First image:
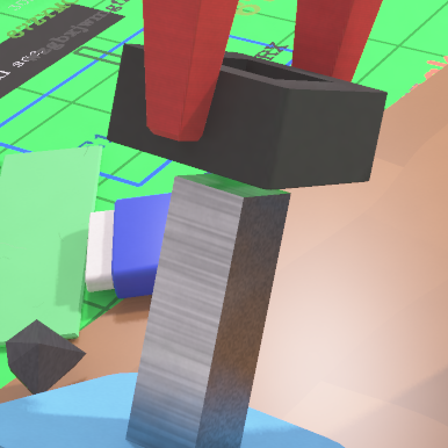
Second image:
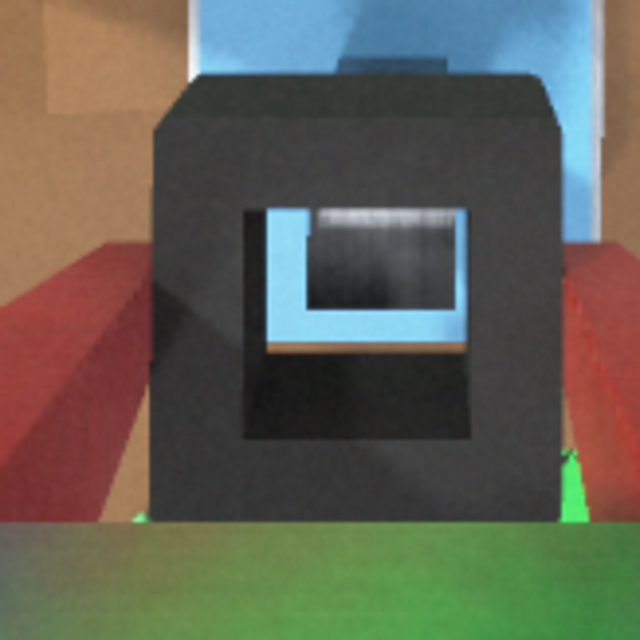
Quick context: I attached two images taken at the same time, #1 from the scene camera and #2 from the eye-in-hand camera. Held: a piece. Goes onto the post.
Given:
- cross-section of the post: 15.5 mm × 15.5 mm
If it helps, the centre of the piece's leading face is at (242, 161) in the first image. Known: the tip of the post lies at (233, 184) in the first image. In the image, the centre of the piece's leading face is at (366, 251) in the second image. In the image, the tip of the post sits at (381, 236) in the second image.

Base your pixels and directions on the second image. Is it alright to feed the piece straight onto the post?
Yes. It's lined up and straight, so guide it straight on.
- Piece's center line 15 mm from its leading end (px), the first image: (257, 83)
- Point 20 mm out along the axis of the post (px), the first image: (254, 79)
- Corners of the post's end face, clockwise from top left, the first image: (174, 175), (224, 172), (291, 193), (243, 197)
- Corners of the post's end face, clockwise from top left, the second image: (307, 161), (455, 161), (454, 310), (306, 310)
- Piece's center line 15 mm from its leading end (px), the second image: (358, 311)
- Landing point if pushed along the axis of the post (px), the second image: (368, 236)
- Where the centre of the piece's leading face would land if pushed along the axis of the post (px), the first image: (238, 184)

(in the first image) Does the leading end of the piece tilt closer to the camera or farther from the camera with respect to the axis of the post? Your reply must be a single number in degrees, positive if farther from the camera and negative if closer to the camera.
0.0

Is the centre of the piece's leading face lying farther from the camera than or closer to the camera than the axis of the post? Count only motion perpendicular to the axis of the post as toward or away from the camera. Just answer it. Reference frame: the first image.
Farther

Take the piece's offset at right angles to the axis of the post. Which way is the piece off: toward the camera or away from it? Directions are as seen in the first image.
Away from the camera, 1.2 mm.
